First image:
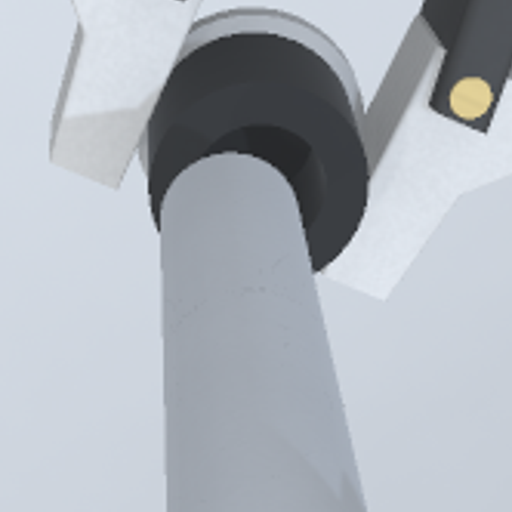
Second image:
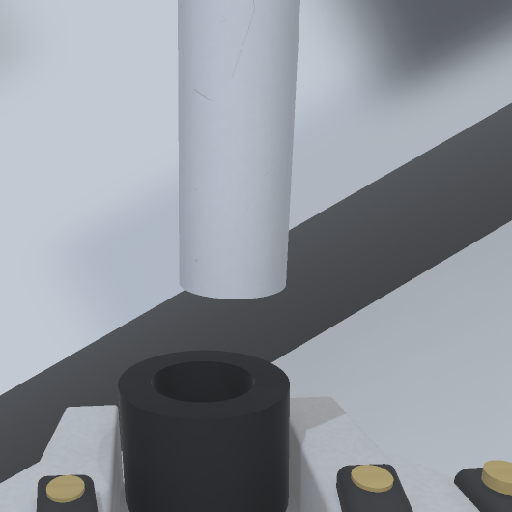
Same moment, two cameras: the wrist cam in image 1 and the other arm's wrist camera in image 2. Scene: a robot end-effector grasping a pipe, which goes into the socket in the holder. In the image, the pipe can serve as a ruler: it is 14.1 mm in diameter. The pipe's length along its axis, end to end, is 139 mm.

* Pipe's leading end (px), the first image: x=229, y=220
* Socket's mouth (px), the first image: x=258, y=188
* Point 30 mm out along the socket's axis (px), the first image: x=276, y=304
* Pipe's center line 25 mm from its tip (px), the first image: x=240, y=310
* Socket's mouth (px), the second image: x=202, y=380
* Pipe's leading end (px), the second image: x=231, y=282
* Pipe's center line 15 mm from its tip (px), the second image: x=234, y=169
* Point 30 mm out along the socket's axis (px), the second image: x=196, y=163
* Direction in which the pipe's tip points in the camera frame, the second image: [0.03, 0.95, 0.30]
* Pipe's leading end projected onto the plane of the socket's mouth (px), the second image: x=233, y=379
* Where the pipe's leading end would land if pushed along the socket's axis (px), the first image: x=223, y=171

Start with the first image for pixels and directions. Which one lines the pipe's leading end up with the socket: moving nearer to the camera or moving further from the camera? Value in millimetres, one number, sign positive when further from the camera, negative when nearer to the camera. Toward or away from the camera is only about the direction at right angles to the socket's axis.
2.5

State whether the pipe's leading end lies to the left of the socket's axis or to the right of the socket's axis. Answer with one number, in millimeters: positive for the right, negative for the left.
-3.5

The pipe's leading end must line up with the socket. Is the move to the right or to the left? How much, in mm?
3.5 mm right

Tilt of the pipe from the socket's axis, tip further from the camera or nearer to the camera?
Further

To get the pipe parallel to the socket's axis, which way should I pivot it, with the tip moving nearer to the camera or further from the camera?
Nearer

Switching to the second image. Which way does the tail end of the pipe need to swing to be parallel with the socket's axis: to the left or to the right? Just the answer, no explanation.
Left

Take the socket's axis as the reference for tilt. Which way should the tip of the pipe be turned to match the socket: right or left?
Right
